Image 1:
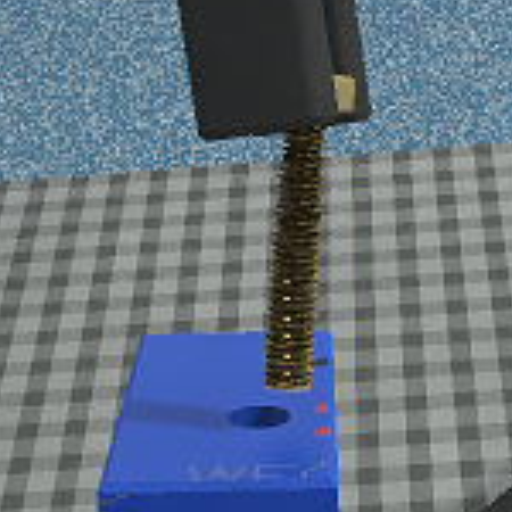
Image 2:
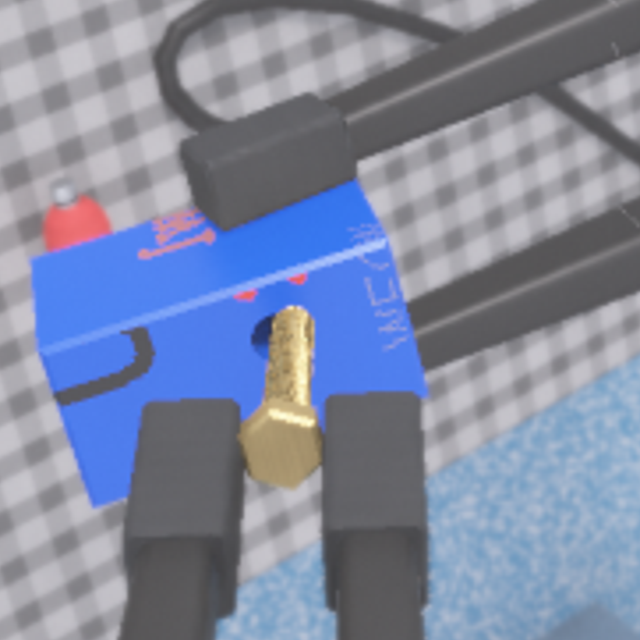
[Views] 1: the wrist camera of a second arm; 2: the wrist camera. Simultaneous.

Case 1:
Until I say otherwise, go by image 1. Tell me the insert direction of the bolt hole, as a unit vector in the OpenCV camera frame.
[0.01, 0.96, 0.27]
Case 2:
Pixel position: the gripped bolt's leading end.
(286, 387)
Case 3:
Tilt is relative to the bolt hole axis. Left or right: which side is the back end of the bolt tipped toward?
Right
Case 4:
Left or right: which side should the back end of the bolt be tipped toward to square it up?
Left
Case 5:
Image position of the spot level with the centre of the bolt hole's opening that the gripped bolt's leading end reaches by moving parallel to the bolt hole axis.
(287, 424)
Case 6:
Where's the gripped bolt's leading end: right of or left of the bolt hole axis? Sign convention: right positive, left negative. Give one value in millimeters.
2.2
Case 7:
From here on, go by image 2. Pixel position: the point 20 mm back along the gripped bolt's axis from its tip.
(284, 426)
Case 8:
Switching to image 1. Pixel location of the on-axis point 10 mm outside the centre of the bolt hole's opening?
(255, 296)
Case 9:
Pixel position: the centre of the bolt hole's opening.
(259, 417)
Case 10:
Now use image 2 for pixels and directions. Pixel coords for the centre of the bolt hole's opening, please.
(277, 337)
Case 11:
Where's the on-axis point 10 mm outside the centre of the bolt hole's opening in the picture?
(295, 387)
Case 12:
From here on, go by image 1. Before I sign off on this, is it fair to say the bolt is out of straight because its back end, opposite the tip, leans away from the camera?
Yes
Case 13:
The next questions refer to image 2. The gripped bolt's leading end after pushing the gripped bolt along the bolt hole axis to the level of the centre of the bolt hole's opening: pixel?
(288, 310)
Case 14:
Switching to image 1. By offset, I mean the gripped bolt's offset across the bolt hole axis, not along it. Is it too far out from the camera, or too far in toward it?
Too far in toward the camera, 1.7 mm.
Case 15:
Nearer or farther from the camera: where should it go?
farther
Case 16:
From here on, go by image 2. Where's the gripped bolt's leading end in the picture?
(293, 325)
